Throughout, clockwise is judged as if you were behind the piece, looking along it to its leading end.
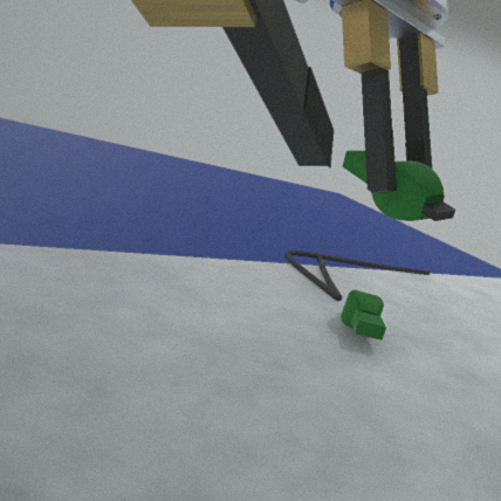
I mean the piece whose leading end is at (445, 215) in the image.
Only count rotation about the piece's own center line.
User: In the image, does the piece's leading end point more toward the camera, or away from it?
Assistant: Toward
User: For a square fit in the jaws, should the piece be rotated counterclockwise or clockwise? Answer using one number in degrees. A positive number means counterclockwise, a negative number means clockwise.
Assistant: 14.1
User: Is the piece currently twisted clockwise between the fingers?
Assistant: Yes
